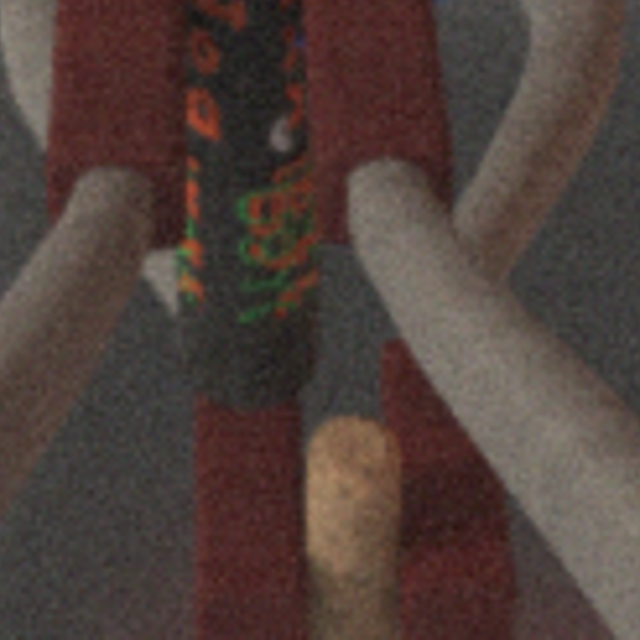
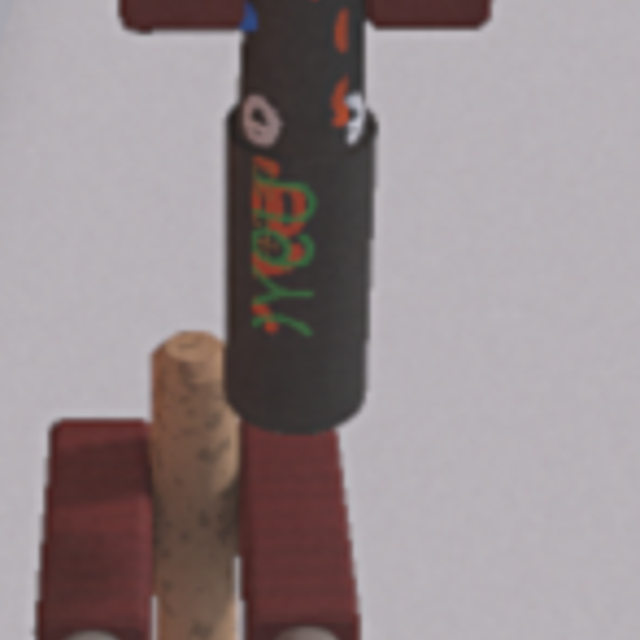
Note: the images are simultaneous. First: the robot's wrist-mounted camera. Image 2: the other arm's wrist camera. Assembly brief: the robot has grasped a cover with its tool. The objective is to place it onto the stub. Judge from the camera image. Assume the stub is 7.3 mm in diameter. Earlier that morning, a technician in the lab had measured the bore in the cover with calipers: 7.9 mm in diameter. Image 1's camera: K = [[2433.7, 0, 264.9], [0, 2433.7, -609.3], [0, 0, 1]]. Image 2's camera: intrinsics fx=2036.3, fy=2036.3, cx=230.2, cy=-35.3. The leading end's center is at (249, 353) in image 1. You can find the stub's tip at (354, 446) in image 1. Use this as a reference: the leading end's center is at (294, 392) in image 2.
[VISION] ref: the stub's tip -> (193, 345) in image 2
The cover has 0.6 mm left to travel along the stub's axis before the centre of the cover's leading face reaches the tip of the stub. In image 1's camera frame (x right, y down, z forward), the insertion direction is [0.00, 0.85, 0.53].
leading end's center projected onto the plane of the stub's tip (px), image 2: (294, 398)
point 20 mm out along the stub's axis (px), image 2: (191, 127)
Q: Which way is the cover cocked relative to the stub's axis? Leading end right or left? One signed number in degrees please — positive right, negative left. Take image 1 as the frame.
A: 0
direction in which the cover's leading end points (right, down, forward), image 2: [-0.01, 0.90, 0.44]
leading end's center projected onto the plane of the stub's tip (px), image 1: (249, 358)
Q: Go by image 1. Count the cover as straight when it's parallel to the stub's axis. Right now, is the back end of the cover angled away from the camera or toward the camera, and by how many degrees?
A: Away from the camera, 5 degrees
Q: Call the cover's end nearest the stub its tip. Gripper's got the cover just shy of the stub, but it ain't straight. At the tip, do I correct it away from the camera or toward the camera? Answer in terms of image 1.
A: Away
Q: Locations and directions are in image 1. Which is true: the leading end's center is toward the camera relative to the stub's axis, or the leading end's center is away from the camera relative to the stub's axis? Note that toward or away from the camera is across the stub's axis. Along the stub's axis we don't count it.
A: away
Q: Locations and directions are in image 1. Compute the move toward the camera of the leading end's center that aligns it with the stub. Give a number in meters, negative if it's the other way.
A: +0.0077
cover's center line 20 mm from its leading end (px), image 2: (299, 176)
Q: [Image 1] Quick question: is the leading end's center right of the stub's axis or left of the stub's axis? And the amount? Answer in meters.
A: left, 0.0083 m
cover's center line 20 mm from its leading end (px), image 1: (246, 165)
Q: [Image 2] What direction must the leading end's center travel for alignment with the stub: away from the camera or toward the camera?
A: away
